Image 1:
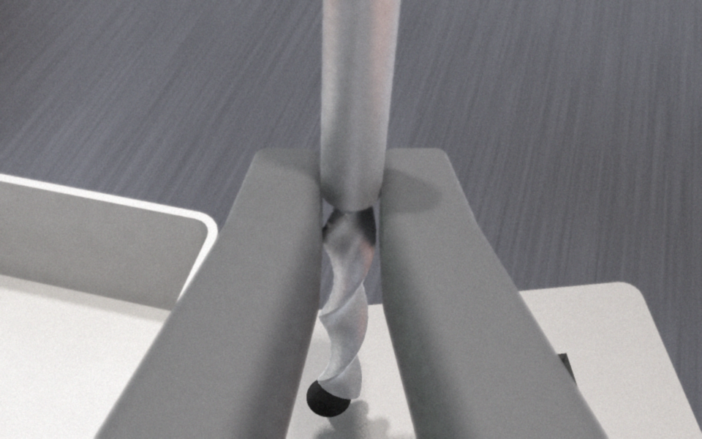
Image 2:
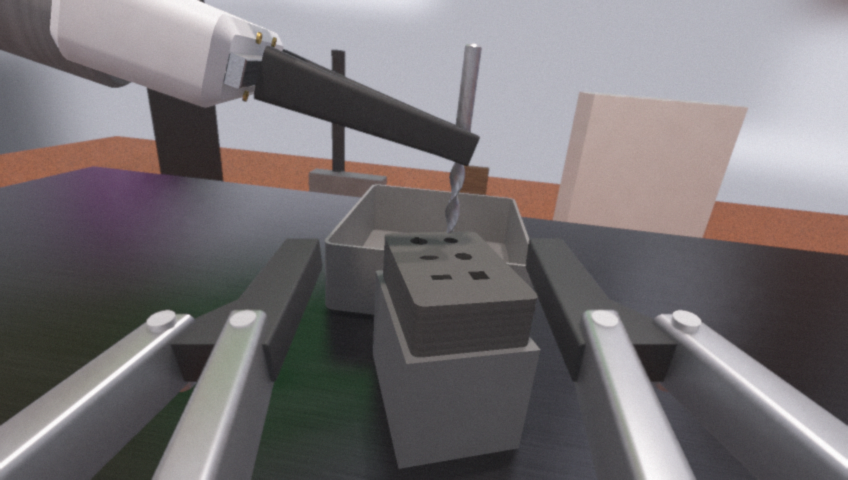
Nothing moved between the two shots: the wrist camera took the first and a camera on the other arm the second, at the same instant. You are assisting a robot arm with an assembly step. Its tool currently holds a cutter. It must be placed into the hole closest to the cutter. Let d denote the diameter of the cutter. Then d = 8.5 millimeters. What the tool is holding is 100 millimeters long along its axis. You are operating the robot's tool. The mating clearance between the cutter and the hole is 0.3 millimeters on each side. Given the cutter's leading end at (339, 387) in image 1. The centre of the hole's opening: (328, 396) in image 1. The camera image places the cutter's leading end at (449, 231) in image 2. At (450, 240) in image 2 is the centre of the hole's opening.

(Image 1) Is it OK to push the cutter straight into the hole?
No. Swing the cutter's back end 2 deg left, pivoting on its leading end. Move the cutter 2 mm left and 2 mm away from the camera. Then push it straight in.
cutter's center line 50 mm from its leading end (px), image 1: (349, 216)
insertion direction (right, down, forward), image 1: [0.00, 0.65, 0.76]
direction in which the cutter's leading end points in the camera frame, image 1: [-0.04, 0.66, 0.75]
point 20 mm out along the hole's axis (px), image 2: (454, 208)
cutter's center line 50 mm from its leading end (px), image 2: (460, 146)
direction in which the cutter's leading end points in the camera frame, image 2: [-0.09, 0.91, 0.41]
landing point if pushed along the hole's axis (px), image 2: (448, 241)
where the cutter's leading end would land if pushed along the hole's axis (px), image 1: (339, 404)
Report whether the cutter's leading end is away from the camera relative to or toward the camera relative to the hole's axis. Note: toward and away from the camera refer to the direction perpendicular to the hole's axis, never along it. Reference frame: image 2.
toward
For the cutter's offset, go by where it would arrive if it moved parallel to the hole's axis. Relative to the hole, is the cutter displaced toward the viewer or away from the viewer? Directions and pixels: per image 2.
Toward the viewer
